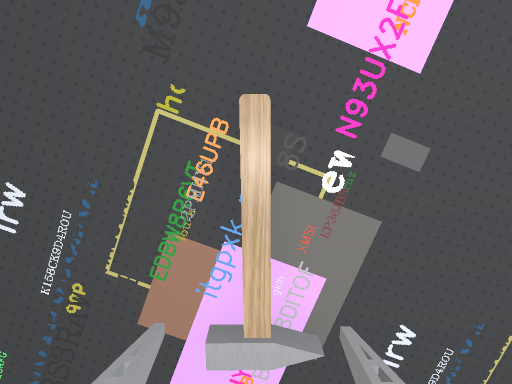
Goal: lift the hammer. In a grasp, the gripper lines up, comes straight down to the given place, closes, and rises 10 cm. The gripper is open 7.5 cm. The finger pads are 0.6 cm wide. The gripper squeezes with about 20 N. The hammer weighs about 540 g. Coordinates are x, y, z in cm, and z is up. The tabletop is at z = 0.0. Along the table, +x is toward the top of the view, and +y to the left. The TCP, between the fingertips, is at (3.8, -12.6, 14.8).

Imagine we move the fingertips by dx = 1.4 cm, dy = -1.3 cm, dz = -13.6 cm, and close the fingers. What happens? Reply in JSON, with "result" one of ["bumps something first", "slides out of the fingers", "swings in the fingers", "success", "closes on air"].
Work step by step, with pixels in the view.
Open fingertips: (226, 216) and (313, 218)
Their height above the table: 1.3 cm
Way in: clear.
The fingers overlap it by 0.8 cm from their tips.
Width at the pads: 2.4 cm
Once gripped, the pads press on it head-on.
Weight: about 540 g
Center of mass: (253, 332), 11.0 cm horizontally from the middle of where it's gripped
That's more twist than the pads can resist.
Answer: {"result": "swings in the fingers"}
